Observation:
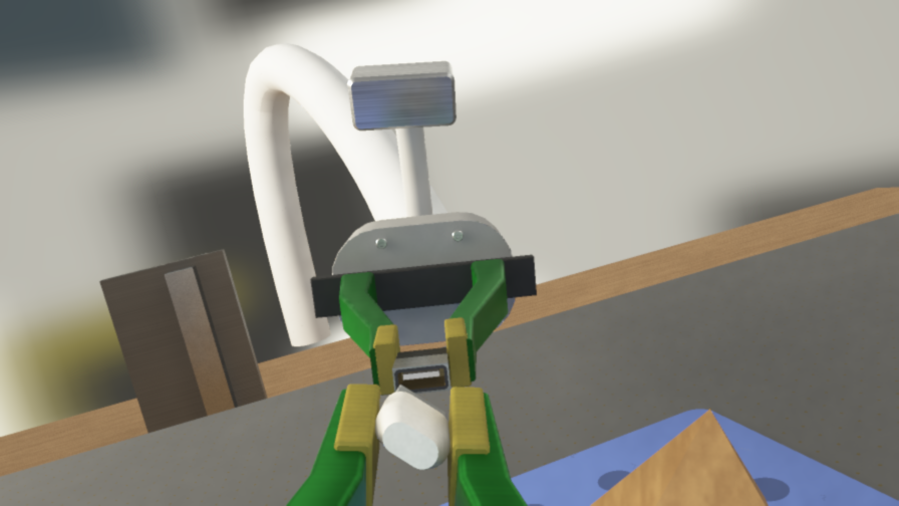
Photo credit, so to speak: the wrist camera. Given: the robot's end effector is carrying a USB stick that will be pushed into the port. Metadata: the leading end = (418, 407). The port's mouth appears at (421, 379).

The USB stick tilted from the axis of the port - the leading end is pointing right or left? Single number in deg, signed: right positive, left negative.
0.6

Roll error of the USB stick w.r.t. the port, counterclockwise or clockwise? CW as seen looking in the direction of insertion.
Clockwise

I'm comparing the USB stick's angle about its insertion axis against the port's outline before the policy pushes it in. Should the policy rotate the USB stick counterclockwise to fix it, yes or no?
Yes.

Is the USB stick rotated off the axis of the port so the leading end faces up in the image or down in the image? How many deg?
3.9° down

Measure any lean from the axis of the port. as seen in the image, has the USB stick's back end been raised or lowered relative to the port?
it's been raised.

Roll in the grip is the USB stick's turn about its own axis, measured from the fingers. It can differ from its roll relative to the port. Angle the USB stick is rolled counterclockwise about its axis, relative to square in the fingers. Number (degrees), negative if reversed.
-29.8
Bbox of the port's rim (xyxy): [397, 368, 445, 390]
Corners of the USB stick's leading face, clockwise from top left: (400, 384), (446, 412), (435, 430), (389, 401)
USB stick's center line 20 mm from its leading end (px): (413, 429)
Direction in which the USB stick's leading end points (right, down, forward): [-0.01, 0.06, 1.00]
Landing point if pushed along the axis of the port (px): (421, 379)
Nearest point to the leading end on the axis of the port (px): (418, 407)
